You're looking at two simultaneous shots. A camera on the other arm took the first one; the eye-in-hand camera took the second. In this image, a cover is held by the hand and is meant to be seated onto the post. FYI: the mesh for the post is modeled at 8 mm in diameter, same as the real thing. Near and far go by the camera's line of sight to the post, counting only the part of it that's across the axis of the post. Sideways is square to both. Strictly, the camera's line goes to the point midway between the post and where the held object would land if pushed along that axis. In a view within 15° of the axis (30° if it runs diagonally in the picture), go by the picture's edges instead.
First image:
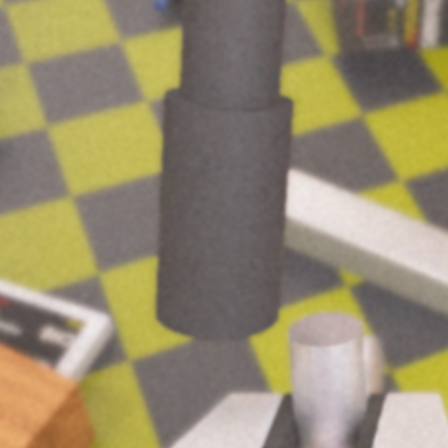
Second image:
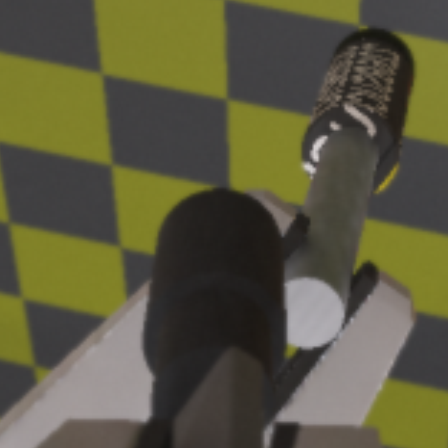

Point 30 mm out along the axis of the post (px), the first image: x=310, y=56
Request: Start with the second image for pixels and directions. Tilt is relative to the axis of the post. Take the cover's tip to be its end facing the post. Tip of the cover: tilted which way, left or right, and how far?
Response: 8° to the left
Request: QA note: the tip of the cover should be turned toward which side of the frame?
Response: Right
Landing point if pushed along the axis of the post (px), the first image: x=218, y=325
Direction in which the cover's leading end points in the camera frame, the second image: [-0.14, -0.26, 0.95]
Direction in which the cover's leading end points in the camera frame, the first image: [-0.11, 0.96, 0.24]
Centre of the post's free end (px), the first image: x=325, y=329
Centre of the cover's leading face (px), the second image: x=219, y=246
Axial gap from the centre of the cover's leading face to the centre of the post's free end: 1.0 mm
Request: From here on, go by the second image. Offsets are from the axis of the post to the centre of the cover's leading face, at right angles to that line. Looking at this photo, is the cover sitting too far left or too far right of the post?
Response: It's sitting too far left.
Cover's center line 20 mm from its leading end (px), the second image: x=216, y=321
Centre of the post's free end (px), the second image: x=306, y=313
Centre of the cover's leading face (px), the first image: x=217, y=316
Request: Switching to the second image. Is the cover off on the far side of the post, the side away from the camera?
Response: No
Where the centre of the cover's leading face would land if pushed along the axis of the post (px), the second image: x=221, y=243
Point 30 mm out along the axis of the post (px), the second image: x=270, y=444
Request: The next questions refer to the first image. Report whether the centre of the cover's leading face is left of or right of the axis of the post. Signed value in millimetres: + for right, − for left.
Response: -11.3
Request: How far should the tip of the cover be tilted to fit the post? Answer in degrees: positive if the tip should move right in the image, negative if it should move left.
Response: +7°
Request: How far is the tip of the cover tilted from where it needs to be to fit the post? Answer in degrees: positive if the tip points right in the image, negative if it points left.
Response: -7°
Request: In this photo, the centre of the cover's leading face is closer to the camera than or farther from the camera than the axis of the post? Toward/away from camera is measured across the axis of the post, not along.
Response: Farther
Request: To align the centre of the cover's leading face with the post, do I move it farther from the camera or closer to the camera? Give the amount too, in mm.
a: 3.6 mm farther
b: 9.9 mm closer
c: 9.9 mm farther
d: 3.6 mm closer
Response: d
